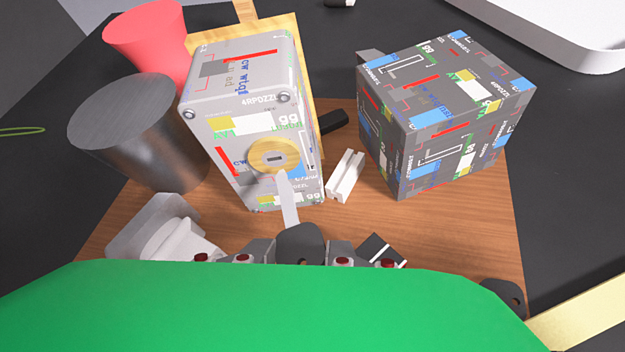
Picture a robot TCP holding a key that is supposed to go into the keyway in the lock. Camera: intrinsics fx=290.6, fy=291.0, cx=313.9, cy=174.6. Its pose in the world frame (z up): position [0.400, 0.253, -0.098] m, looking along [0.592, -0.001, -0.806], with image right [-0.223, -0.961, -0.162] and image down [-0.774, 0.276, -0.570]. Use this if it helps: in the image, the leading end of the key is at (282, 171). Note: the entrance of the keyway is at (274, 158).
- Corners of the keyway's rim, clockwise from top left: (266, 158), (281, 156), (282, 159), (267, 161)
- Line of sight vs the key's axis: 50°
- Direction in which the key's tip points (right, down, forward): [-0.24, -0.76, 0.60]
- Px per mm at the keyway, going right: 1.9
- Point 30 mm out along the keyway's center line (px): (273, 207)
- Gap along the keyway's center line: 9.1 mm
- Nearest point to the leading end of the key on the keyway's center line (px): (274, 172)
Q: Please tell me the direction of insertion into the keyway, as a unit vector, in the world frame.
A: [0.99, -0.16, 0.00]
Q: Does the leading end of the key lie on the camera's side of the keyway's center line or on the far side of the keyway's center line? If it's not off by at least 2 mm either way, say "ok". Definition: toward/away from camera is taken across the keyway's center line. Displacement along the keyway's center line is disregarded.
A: ok
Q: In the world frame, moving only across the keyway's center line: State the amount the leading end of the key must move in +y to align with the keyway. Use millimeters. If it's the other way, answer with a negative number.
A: 4.3
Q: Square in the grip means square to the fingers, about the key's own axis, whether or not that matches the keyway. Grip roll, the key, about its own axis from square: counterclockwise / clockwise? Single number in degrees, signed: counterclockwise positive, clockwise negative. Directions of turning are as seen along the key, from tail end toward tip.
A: 14
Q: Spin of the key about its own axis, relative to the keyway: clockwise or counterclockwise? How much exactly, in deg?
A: 7° counterclockwise
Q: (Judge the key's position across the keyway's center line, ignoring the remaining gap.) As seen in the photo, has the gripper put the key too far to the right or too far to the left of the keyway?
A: It has put it too far to the right.
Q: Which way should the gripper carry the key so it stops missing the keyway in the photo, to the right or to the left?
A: It should carry it to the left.
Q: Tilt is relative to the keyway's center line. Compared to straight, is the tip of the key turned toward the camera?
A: No
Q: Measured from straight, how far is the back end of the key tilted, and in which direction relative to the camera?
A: 3°, toward the camera
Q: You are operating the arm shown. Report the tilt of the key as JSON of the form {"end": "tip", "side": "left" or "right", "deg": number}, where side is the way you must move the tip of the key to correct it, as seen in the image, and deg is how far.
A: {"end": "tip", "side": "right", "deg": 9}
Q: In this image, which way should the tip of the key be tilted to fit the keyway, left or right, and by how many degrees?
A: Right, 9 degrees
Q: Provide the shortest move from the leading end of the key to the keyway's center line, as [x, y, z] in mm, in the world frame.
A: [0.7, 4.3, -0.2]
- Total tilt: 10°
